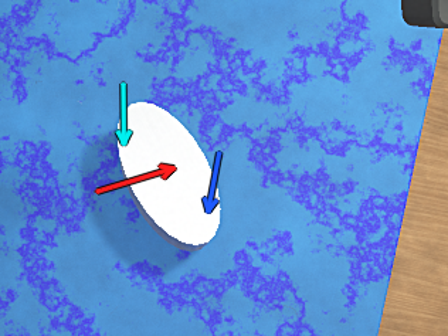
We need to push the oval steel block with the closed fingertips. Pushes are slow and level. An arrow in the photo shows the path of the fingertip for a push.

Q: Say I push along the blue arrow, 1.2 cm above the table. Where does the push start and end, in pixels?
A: From (219, 153) to (208, 210)

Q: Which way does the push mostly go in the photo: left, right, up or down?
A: down

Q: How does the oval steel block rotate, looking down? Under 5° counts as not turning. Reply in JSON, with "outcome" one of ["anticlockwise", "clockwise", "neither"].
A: {"outcome": "clockwise"}
